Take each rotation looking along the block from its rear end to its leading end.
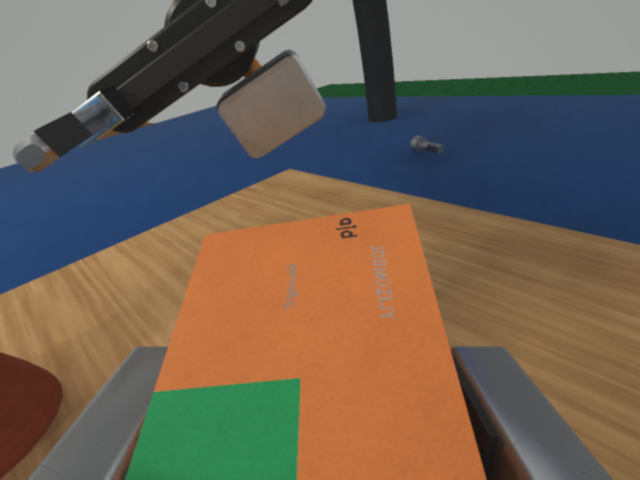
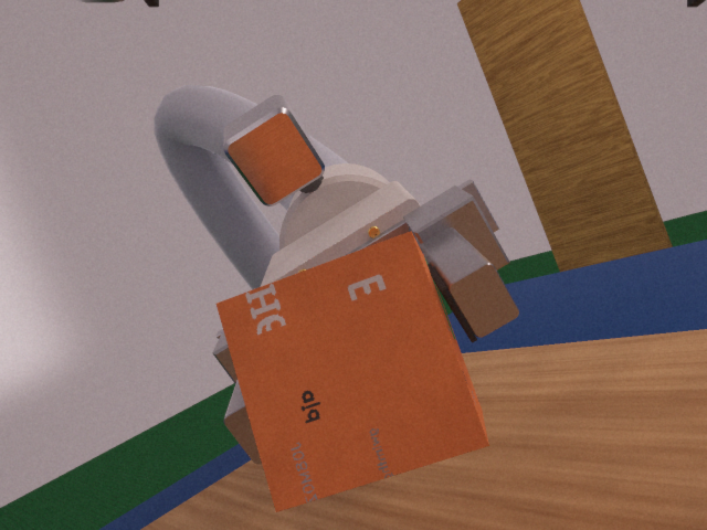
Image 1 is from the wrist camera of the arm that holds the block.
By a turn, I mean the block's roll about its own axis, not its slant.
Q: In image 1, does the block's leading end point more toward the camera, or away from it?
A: away
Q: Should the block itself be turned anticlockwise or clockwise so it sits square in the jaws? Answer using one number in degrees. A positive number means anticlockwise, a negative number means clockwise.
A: -11
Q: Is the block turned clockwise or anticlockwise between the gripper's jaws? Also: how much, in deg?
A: 11 degrees anticlockwise
